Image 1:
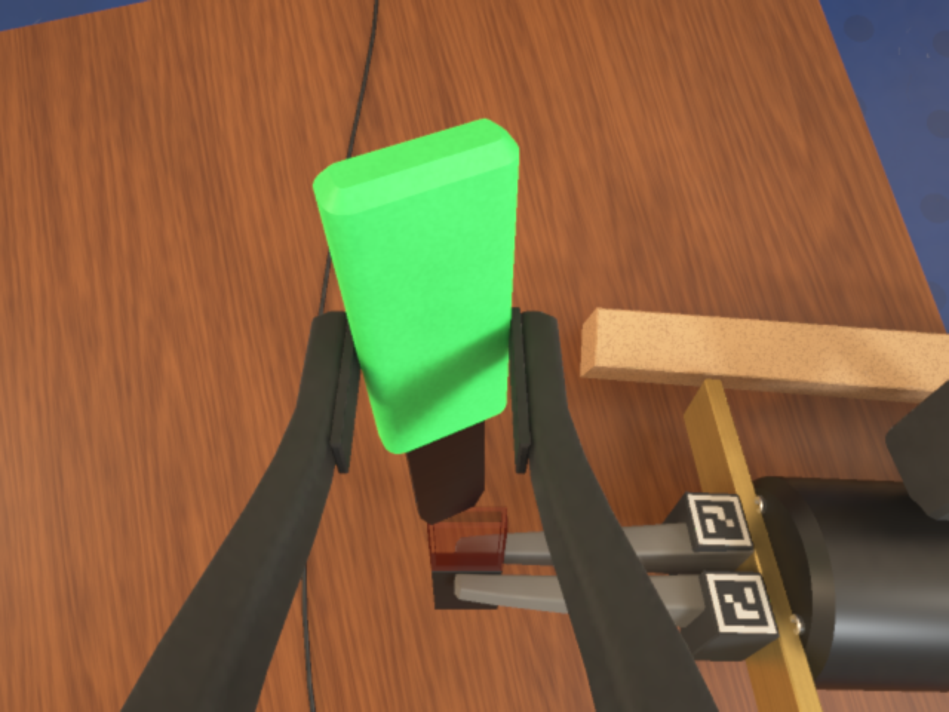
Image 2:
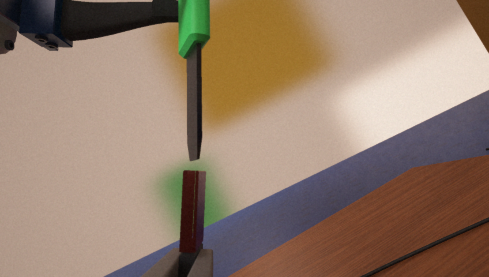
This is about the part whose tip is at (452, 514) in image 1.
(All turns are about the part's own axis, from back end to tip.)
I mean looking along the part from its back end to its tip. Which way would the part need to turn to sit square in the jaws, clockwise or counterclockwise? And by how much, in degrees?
Clockwise, 24°

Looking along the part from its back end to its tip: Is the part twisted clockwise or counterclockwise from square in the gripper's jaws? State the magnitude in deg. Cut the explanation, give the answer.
Counterclockwise, 24°

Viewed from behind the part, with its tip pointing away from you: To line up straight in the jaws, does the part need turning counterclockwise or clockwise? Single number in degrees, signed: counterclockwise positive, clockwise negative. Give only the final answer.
-24

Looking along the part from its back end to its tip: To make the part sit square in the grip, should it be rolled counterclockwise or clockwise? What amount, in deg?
Clockwise, 24°
